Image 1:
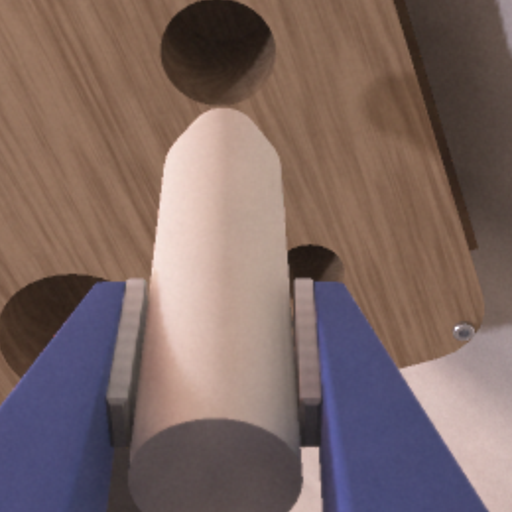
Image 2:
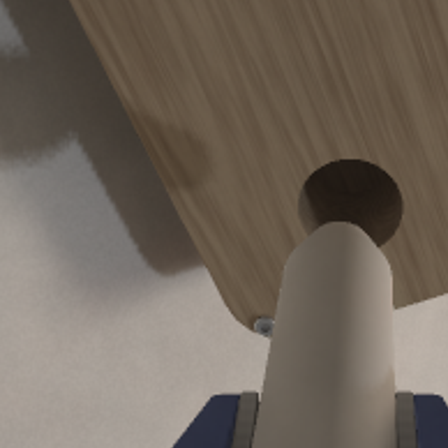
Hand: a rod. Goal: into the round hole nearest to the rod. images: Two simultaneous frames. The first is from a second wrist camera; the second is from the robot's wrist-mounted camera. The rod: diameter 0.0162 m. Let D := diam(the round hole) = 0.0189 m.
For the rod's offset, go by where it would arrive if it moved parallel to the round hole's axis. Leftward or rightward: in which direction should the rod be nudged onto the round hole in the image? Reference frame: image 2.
Rightward
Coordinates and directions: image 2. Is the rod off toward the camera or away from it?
toward
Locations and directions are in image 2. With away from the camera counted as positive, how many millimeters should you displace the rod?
3.4 mm
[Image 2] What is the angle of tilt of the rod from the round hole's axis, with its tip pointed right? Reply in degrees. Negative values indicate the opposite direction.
1
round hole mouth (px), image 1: (218, 53)
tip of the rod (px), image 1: (223, 139)
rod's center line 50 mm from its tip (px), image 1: (218, 372)
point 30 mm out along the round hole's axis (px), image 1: (211, 141)
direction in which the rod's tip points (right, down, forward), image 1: [-0.01, -0.55, 0.84]
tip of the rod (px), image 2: (339, 251)
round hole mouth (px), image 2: (350, 208)
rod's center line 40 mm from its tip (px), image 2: (328, 402)
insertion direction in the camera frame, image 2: [0.00, -0.54, 0.84]
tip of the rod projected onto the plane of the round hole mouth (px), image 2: (342, 190)
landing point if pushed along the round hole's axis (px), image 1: (227, 72)
